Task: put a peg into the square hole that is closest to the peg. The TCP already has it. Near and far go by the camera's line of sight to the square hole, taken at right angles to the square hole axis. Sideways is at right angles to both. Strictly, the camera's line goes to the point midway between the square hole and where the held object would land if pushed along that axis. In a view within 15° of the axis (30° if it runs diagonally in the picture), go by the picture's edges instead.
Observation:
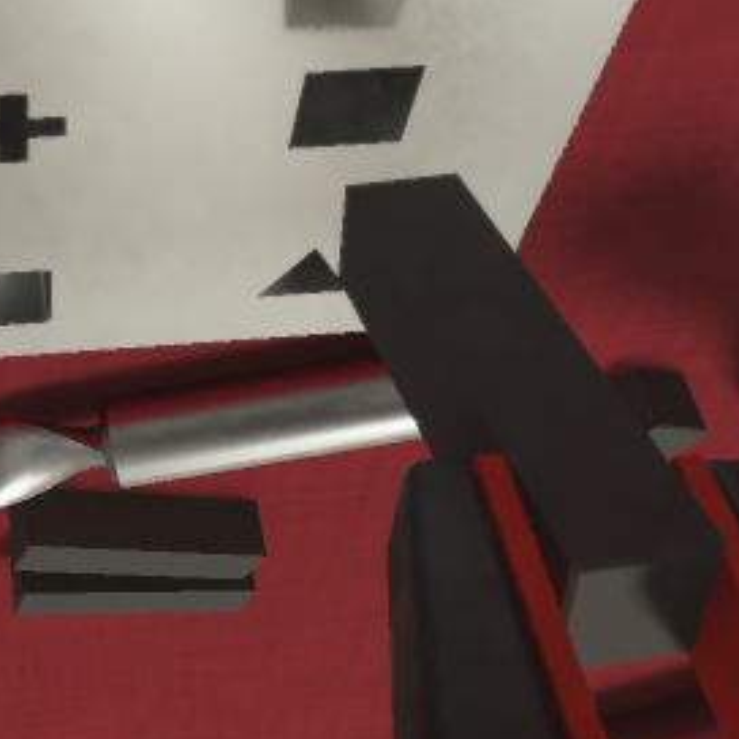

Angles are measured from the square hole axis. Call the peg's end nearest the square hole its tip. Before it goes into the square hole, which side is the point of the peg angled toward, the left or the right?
It's angled toward the left.
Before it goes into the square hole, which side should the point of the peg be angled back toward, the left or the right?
It should be angled back toward the right.
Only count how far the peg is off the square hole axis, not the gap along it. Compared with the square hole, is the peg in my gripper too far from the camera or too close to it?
It's too close to the camera.
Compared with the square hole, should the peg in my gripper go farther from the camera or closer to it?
It should go farther from the camera.
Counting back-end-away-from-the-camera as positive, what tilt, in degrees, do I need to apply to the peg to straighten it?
17 degrees
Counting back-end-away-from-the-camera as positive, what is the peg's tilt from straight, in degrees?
-17 degrees
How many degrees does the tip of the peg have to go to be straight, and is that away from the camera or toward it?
17°, toward the camera
